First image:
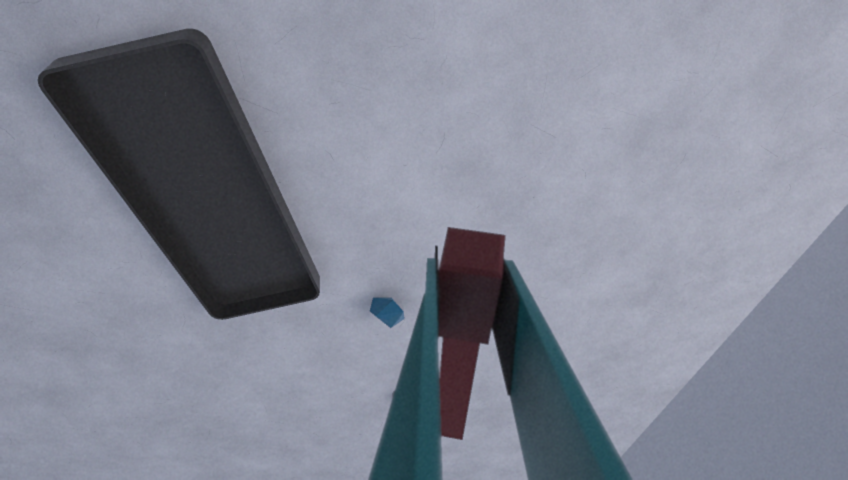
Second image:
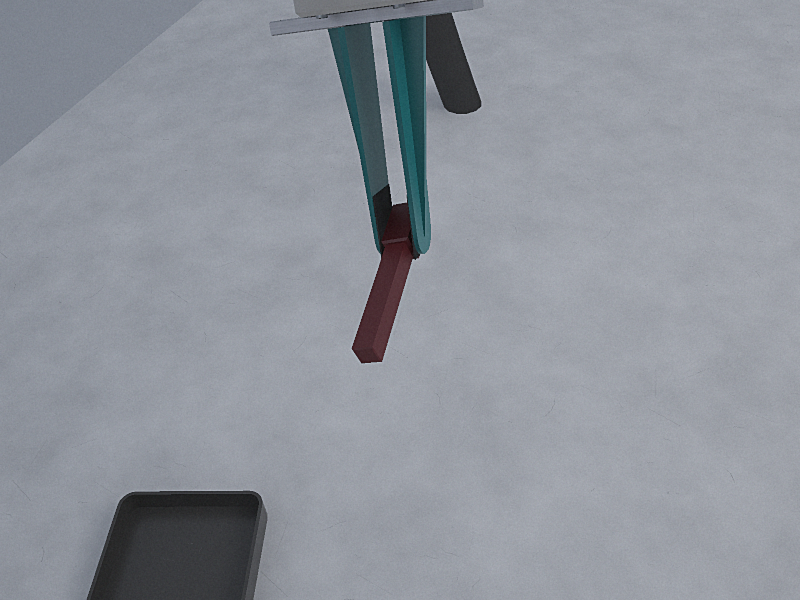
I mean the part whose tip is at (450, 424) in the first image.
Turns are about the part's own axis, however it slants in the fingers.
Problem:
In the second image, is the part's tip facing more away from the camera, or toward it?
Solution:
Toward
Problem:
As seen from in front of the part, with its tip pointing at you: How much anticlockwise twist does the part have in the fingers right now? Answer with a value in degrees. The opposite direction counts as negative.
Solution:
9
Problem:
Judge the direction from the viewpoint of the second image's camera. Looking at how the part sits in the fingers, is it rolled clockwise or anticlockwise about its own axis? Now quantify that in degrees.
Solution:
9° anticlockwise
